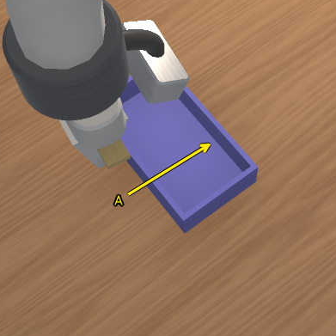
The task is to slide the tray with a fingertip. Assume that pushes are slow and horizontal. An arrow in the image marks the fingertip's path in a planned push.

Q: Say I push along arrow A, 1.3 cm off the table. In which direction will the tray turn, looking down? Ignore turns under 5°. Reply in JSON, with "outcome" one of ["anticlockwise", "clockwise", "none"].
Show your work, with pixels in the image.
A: The push goes from (129, 194) to (208, 144).
In the image, it goes mostly right.
The center of mass is at (172, 144).
The push's line passes below the center of mass.
Pushing right, below the center of mass, turns it counterclockwise.
Answer: {"outcome": "anticlockwise"}
